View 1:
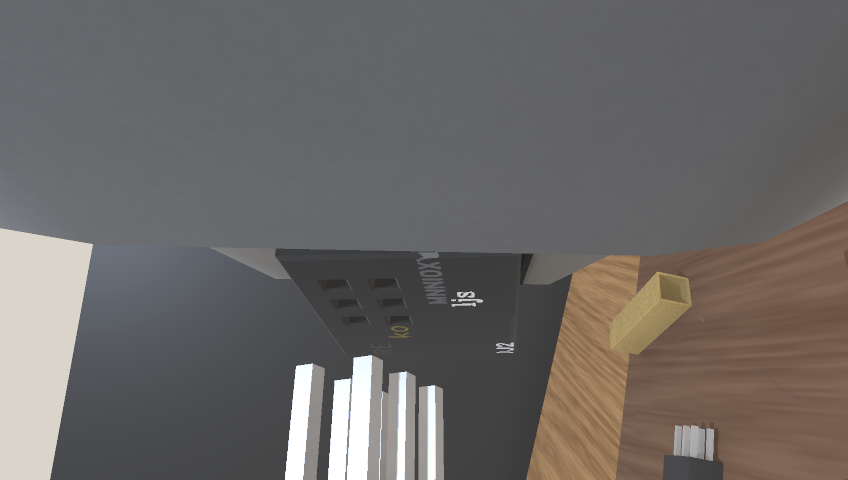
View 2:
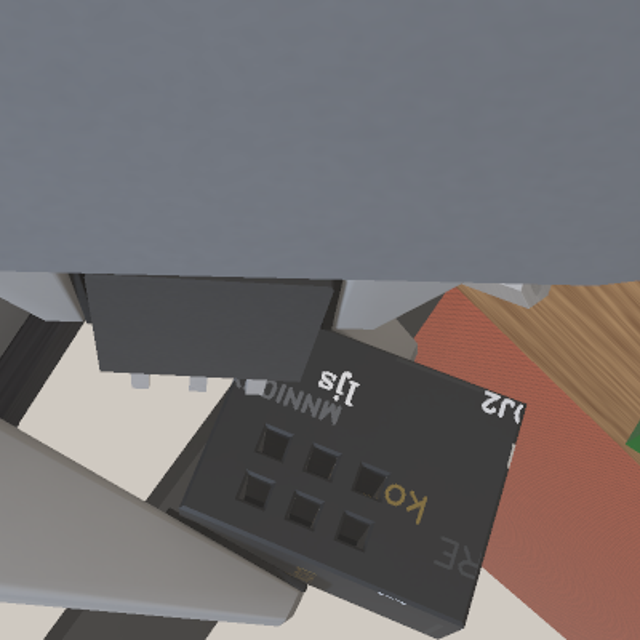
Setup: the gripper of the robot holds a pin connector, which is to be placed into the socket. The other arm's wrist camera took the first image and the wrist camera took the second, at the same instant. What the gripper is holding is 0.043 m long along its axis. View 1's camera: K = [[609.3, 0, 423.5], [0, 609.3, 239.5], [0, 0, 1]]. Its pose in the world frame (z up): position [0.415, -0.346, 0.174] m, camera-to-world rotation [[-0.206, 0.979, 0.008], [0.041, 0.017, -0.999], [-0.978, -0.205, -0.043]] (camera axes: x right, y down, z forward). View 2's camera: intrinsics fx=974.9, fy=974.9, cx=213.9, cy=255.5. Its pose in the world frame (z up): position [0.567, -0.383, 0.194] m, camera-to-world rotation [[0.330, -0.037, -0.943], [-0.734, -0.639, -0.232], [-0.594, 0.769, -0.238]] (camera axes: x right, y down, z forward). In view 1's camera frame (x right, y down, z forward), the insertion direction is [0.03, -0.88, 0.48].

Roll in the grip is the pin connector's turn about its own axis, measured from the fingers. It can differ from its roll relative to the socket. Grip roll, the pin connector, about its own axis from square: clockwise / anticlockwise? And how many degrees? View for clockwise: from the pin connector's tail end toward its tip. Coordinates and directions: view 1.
0°
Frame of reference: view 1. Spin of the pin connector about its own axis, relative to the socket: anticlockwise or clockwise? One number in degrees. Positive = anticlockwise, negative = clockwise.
20
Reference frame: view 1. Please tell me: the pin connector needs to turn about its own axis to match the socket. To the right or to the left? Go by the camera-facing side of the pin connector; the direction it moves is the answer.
right
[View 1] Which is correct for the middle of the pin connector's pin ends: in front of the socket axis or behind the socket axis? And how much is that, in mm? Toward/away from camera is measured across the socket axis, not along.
in front, 22 mm
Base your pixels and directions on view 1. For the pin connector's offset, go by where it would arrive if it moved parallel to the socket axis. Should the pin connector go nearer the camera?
No
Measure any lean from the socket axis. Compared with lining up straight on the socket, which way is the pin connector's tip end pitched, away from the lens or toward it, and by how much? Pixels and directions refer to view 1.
Toward the lens, 2°
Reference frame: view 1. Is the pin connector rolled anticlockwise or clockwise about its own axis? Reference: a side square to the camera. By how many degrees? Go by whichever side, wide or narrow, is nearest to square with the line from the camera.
anticlockwise, 31°
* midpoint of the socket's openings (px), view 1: (369,304)
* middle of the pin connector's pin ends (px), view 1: (374,378)
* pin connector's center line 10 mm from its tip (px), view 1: (371,462)
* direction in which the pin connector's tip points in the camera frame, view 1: [0.00, -0.90, 0.44]
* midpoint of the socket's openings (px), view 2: (313,486)
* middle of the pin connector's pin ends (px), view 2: (199,356)
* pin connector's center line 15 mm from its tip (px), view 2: (202,315)
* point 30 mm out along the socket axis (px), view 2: (335,431)
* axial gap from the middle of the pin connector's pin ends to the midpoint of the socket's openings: 19 mm
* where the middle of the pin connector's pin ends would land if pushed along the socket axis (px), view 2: (200,398)
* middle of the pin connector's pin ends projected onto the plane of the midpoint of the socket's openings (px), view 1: (384,245)
